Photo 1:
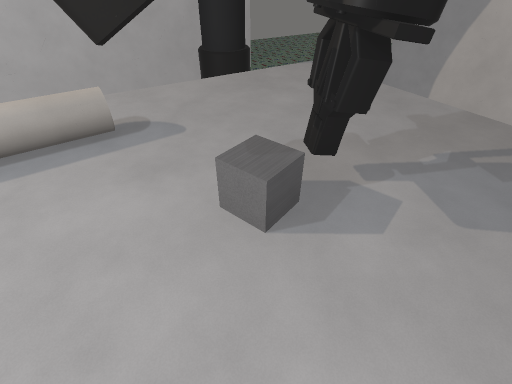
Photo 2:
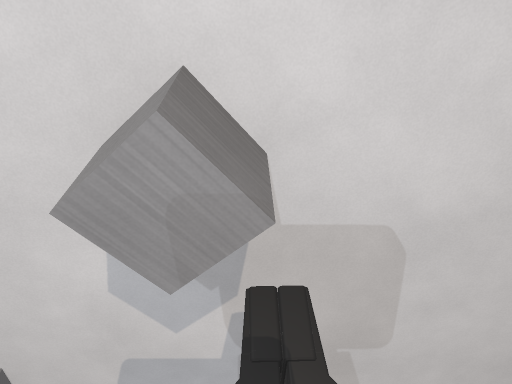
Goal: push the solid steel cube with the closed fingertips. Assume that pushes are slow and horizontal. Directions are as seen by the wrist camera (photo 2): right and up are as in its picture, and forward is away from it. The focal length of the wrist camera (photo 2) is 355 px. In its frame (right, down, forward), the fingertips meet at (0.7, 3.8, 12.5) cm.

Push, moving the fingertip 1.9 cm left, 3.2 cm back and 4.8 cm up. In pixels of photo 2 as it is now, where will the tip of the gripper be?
(212, 155)

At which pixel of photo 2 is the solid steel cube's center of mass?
(177, 178)

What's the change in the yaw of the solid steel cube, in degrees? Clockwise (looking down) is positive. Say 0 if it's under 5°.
-39
